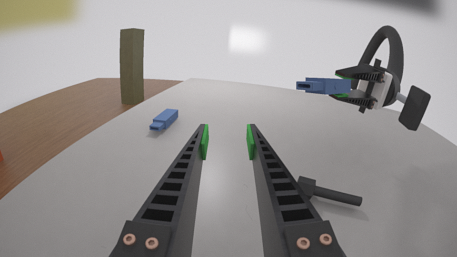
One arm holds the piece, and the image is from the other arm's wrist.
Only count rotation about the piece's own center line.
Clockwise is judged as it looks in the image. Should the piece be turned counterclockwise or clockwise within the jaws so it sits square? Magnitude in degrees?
18 deg clockwise
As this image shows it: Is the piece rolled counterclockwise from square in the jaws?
Yes
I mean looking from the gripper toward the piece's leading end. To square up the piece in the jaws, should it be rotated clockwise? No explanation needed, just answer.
No
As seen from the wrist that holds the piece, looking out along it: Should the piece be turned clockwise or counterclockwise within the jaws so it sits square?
Counterclockwise
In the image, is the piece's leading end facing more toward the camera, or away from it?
Toward
